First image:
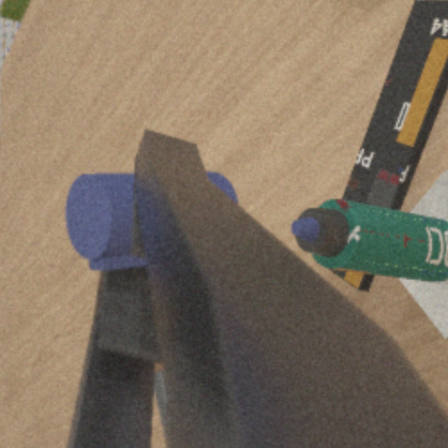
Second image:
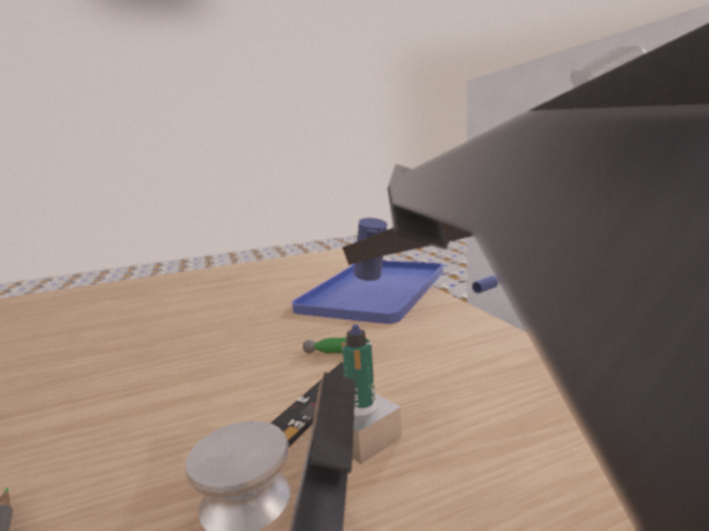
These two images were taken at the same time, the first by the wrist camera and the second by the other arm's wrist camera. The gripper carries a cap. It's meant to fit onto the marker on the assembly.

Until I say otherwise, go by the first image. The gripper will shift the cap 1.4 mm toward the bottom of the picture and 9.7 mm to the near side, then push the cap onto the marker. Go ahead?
No. That move goes the wrong way. Tilt the cap's rear end 9.7° toward the top of the picture and 11.4° to the far side, pivoting on its leading end. Shift the cap 1.4 mm toward the bottom of the picture and 9.7 mm to the far side. Then guide it straight on.
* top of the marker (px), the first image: [296, 227]
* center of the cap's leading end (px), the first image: [212, 208]
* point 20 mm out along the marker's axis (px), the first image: [235, 217]
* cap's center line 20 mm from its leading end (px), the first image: [144, 212]
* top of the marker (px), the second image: [355, 325]
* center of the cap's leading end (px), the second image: [367, 274]
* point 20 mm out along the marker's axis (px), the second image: [353, 295]
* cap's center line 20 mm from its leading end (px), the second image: [370, 245]
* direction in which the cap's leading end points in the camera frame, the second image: [-0.08, 0.89, 0.45]
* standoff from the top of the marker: 33.4 mm
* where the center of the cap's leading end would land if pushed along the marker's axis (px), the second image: [370, 324]
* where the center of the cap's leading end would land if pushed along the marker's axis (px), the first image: [322, 226]
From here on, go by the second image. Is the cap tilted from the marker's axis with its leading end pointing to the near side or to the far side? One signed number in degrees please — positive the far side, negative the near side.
12.2
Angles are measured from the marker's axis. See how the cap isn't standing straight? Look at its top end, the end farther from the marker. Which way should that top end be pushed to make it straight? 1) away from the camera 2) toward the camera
1
